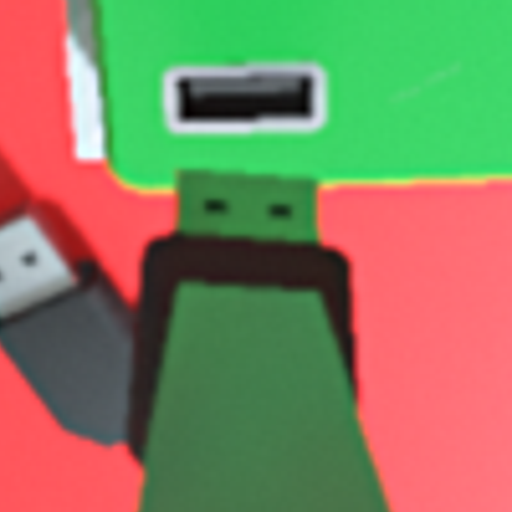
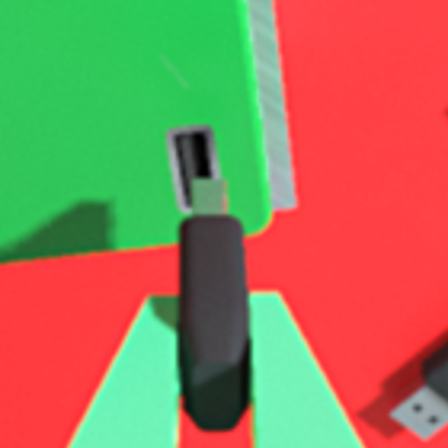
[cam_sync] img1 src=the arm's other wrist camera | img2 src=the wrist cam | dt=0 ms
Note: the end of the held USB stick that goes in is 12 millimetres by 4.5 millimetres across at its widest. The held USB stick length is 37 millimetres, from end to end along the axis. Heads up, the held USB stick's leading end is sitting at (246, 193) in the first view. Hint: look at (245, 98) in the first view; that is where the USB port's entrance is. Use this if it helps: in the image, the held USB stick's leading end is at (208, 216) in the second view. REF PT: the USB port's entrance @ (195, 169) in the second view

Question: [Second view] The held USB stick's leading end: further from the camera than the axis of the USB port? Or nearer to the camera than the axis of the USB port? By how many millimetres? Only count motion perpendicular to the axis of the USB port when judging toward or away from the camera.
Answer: 0.2 mm nearer

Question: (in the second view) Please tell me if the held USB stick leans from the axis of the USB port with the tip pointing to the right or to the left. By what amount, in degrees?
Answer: 0.9° left

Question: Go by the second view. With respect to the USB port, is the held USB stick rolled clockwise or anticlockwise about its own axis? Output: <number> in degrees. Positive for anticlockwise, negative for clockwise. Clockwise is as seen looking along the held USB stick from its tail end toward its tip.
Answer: -7.1

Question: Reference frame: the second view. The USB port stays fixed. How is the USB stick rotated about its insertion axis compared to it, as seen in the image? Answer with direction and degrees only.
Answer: clockwise 7.1 degrees

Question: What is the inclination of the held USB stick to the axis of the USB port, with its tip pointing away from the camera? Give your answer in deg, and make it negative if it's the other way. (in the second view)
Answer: -0.6
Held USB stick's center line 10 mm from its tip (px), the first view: (245, 262)
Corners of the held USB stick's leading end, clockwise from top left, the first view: (176, 165), (320, 176), (314, 221), (173, 210)
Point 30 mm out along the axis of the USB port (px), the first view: (246, 293)
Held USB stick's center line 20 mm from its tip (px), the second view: (212, 305)
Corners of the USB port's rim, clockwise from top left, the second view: (172, 134), (206, 130), (217, 203), (185, 207)
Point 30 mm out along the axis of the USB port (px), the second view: (195, 292)
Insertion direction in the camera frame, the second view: [-0.02, -0.58, 0.82]
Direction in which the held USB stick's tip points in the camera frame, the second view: [-0.03, -0.59, 0.81]
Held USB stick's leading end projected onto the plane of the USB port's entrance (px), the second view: (208, 168)
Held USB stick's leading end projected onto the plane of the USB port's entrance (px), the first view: (245, 116)
